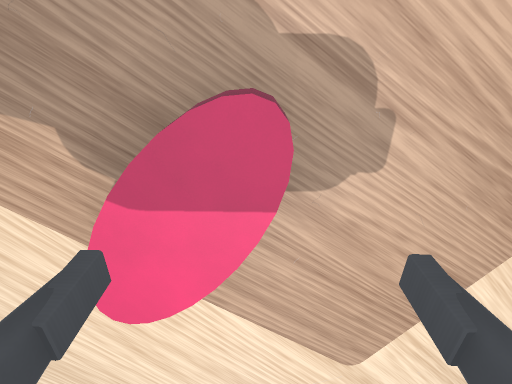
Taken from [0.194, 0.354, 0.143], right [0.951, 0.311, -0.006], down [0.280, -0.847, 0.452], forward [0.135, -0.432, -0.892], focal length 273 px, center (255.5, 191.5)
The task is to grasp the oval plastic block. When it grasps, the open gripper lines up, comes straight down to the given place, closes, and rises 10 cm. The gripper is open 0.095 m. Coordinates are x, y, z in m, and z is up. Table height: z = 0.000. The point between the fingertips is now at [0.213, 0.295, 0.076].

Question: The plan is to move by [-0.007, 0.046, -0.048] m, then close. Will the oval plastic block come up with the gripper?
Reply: No.

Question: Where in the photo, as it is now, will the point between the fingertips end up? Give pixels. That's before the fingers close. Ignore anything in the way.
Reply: [276, 97]
